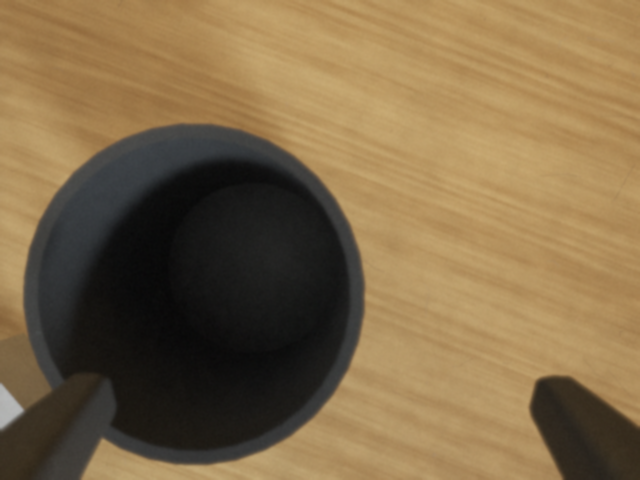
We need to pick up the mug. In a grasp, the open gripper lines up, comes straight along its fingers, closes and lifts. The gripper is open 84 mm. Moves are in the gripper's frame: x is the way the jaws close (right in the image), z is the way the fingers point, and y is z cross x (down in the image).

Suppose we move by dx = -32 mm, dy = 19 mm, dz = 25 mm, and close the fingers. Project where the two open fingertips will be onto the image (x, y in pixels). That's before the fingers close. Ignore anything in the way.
[45, 377] and [358, 378]

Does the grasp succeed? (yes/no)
yes

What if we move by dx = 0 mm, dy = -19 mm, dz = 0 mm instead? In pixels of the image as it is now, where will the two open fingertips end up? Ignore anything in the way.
[91, 312] and [553, 313]

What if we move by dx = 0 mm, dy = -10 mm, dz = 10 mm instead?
[122, 325] and [522, 326]

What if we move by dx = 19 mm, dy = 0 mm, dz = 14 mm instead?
[220, 346] and [586, 348]

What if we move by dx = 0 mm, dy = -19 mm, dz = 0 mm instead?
[92, 315] and [552, 317]
